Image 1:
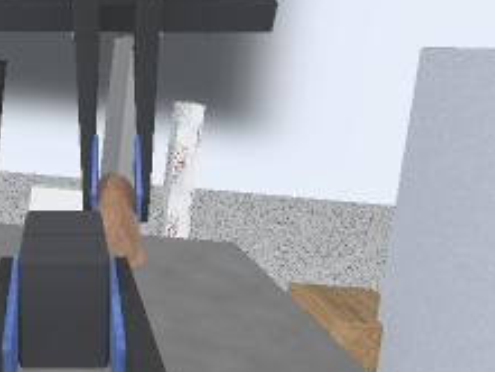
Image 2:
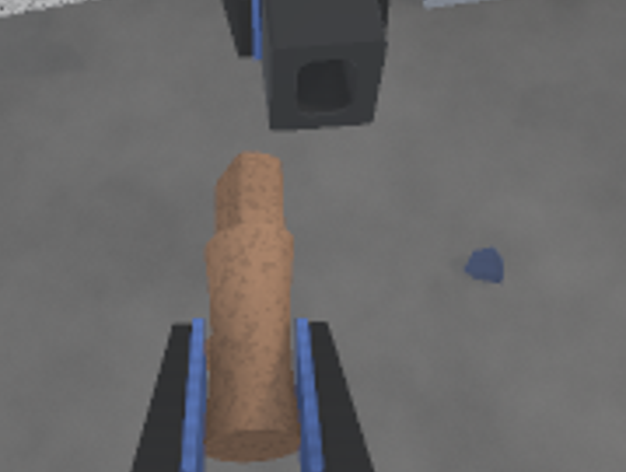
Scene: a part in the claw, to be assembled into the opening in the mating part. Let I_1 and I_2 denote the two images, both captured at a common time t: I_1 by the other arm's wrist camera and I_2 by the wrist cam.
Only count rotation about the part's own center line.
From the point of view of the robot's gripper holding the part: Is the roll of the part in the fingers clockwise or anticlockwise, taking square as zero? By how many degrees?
22.7° clockwise
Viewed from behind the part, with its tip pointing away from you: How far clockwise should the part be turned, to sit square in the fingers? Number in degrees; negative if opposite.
-22.7
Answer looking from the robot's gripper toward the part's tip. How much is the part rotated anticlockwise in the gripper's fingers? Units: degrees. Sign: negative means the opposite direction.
-22.7
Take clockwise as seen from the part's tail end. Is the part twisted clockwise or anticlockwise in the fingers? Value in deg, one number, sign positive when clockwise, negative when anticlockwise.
22.7
